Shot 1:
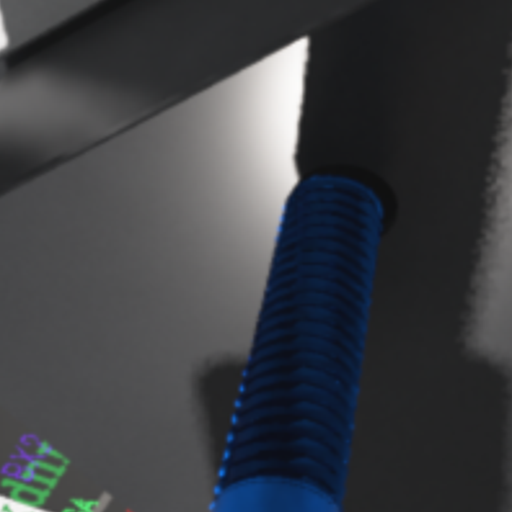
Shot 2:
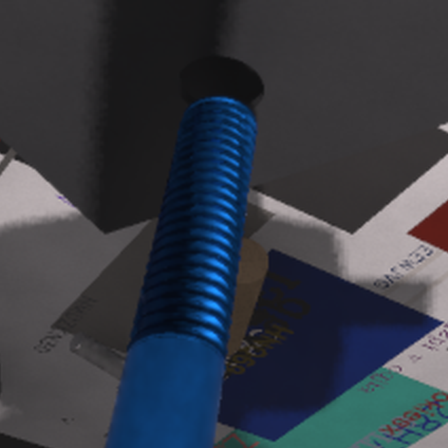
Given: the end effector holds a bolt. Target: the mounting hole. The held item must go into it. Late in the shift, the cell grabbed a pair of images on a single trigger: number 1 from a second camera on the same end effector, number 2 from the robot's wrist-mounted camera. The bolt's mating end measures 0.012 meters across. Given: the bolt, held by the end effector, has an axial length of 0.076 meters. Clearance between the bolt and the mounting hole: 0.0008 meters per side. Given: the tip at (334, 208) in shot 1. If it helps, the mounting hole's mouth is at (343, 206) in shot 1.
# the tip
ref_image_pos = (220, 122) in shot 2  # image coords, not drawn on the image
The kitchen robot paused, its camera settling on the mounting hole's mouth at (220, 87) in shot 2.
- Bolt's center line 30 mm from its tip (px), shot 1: (293, 424)
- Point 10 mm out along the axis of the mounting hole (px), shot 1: (333, 263)
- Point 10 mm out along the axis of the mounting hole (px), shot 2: (211, 136)
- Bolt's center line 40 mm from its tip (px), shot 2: (175, 365)
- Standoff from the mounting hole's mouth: 4 mm
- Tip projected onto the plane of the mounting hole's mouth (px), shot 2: (223, 102)
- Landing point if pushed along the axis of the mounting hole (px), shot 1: (338, 185)
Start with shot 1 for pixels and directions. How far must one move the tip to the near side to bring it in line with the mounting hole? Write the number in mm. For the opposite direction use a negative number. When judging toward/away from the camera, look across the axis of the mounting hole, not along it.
-3
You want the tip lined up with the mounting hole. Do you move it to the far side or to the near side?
Far side
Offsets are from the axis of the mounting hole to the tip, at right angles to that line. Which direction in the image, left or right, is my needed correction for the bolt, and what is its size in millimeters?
Right, 1 mm
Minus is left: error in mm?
-1 mm
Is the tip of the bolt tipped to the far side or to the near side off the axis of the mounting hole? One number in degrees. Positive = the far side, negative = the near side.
-3
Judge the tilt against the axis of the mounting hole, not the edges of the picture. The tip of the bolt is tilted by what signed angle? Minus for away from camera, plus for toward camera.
+3°
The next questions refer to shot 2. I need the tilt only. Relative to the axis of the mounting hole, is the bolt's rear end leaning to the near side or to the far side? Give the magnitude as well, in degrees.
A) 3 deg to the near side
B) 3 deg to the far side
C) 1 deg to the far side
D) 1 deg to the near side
A
